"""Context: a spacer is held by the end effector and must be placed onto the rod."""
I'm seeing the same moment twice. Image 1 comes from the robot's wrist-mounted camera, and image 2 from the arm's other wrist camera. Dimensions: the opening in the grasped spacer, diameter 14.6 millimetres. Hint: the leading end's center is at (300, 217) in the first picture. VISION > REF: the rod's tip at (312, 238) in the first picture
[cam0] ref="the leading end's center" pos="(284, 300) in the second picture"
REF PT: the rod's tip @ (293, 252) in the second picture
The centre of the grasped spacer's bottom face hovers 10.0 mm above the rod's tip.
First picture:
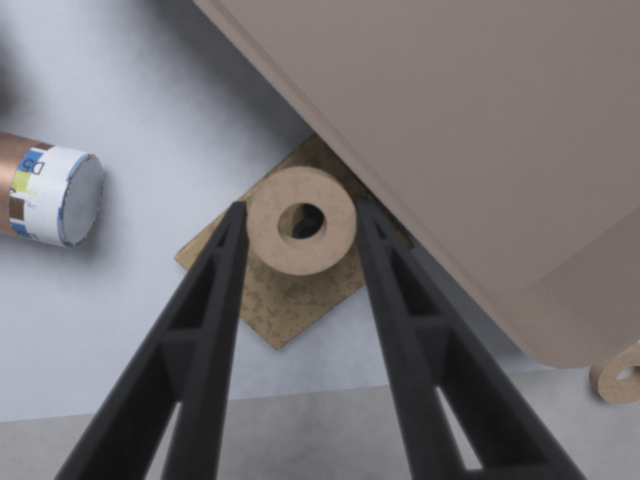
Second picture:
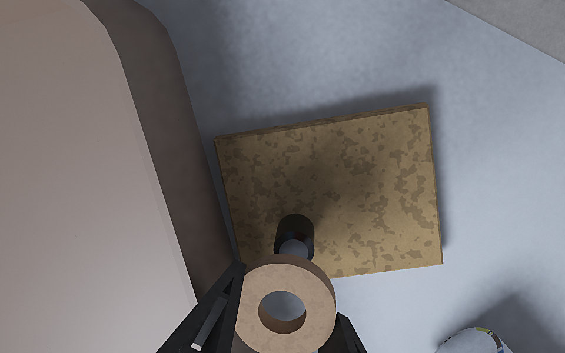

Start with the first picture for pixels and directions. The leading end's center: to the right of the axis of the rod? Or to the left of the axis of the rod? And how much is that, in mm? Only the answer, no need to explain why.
3.1 mm left
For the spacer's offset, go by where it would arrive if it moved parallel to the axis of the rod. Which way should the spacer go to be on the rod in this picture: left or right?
right
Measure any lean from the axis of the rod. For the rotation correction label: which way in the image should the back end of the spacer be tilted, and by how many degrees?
Left, 2.9°
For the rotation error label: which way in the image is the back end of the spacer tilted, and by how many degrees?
Right, 2.9°
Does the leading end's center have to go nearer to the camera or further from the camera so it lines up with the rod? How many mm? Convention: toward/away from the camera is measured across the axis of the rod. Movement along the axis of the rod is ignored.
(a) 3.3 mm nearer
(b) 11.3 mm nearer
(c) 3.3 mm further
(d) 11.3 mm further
d
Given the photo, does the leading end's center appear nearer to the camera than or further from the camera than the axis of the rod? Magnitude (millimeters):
11.3 mm nearer
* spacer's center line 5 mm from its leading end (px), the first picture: (302, 223)
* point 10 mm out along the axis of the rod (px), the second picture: (292, 267)
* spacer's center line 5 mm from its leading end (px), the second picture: (282, 308)
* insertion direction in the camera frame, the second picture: [0.06, -0.29, 0.96]
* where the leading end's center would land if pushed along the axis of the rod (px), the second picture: (286, 284)
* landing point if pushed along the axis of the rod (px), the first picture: (300, 207)
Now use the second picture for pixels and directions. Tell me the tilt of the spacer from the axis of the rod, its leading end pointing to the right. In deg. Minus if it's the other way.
+2.7
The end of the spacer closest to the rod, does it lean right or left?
It leans right.
